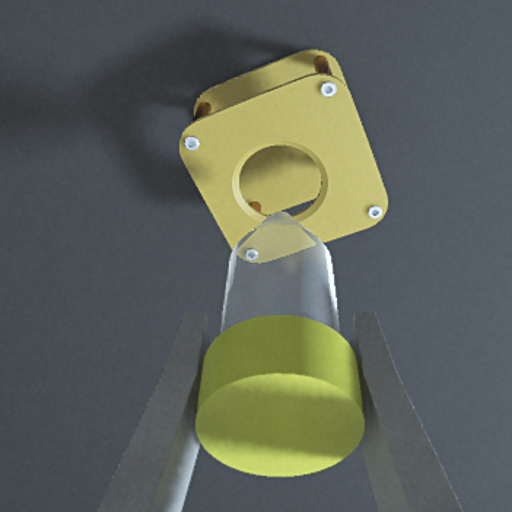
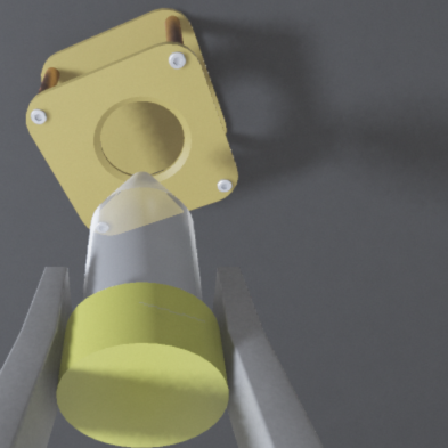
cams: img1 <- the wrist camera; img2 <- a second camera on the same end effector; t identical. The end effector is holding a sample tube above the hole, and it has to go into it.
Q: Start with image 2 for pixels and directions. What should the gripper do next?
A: It's lined up and straight, so guide it straight in.
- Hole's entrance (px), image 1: (280, 184)
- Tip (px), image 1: (280, 220)
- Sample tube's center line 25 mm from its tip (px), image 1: (280, 273)
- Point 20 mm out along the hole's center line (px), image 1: (280, 216)
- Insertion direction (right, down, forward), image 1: [0.00, -0.63, 0.78]
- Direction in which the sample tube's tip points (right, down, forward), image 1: [0.00, -0.63, 0.78]
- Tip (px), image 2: (142, 181)
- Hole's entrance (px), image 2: (142, 143)
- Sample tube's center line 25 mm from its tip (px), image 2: (142, 236)
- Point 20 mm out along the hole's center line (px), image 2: (142, 177)
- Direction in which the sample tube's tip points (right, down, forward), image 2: [0.00, -0.63, 0.77]
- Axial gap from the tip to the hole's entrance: 22.3 mm
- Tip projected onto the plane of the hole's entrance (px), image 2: (142, 142)
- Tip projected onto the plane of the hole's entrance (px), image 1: (280, 184)
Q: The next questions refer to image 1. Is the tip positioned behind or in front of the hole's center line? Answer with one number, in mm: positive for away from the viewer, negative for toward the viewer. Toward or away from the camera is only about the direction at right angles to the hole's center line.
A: 0.1
